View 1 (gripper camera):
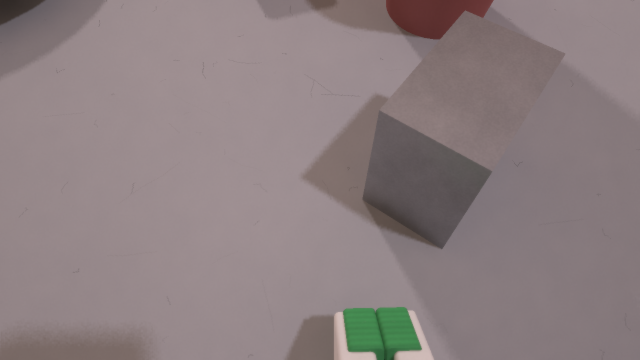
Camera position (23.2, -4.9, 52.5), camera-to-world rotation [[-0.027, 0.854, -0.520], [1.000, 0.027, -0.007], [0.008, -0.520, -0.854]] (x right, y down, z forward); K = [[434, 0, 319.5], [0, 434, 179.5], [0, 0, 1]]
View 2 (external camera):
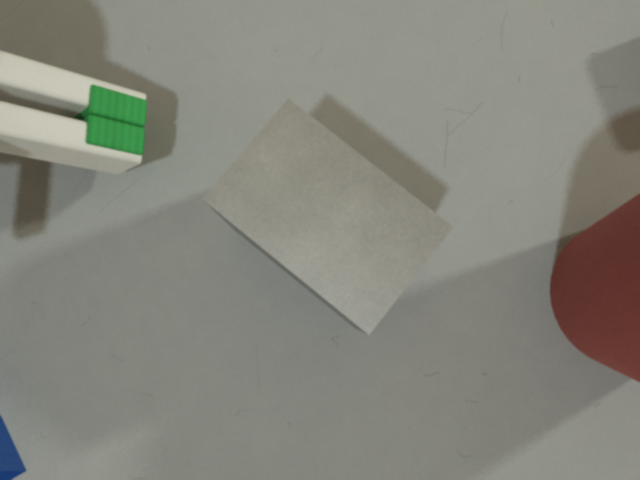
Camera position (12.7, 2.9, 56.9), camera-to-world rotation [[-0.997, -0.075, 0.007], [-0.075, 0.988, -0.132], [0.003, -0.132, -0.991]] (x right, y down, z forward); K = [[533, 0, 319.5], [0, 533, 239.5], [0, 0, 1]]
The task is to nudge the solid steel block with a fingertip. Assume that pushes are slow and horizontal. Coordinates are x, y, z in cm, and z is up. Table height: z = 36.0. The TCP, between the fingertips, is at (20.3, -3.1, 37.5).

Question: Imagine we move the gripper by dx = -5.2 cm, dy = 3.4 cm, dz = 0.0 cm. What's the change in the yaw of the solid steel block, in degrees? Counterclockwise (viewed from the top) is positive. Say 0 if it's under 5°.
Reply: 21

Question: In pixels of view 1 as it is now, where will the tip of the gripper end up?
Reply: (455, 206)

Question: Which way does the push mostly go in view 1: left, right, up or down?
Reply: up

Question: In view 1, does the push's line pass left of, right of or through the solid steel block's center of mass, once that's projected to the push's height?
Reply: Right of it

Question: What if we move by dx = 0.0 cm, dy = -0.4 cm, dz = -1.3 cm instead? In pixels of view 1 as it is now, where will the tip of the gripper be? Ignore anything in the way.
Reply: (359, 349)

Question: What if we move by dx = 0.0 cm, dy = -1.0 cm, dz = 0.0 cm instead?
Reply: (343, 341)
